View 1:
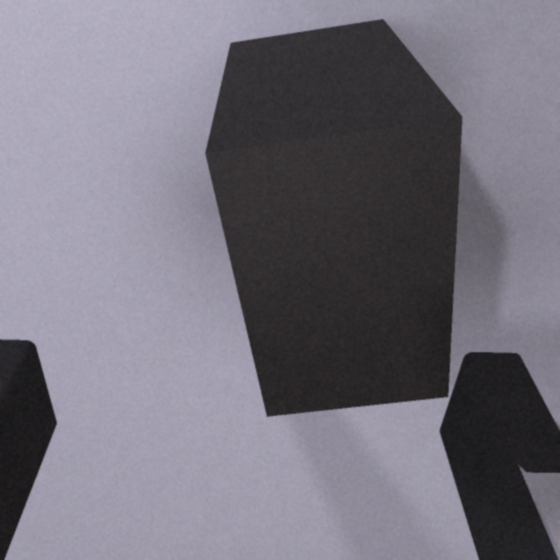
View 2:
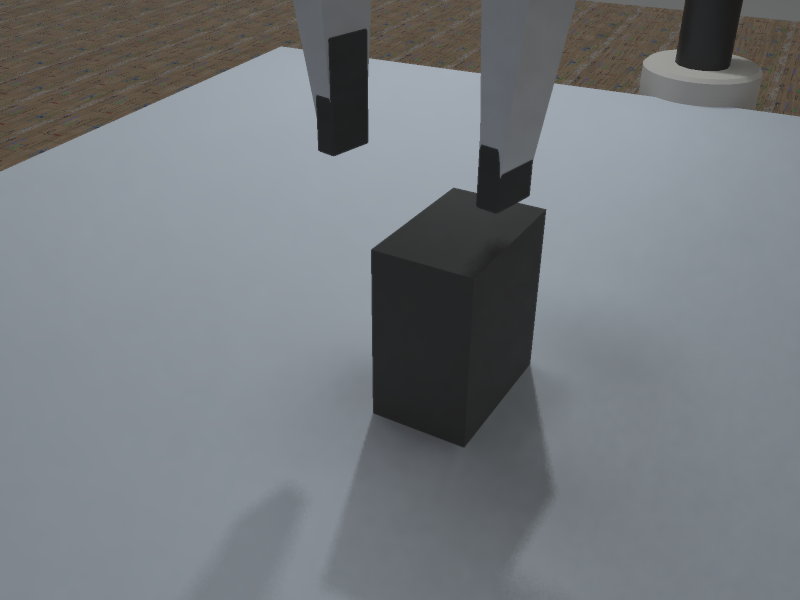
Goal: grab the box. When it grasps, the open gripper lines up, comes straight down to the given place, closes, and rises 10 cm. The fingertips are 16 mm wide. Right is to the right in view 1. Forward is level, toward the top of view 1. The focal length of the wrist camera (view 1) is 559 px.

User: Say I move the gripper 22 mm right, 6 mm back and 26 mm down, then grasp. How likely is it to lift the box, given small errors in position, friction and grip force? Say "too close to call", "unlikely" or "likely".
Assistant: likely

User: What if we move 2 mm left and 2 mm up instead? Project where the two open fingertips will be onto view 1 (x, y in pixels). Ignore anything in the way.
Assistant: [34, 392] and [442, 402]

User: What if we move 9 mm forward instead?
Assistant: [34, 343] and [459, 354]

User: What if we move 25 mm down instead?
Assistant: [89, 289] and [416, 299]

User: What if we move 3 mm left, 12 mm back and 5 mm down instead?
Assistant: [59, 412] and [416, 420]
